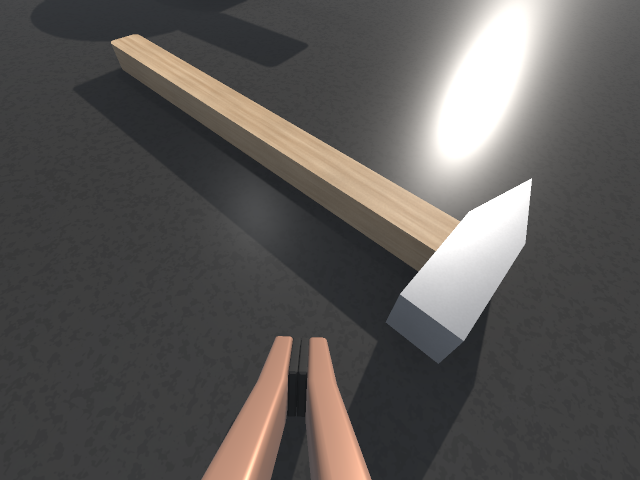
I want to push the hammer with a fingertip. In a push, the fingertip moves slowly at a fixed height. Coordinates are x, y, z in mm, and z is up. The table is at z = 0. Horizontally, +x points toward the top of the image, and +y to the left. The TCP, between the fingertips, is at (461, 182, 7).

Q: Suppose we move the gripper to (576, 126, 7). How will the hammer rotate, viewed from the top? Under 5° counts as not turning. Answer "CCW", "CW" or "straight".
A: CW
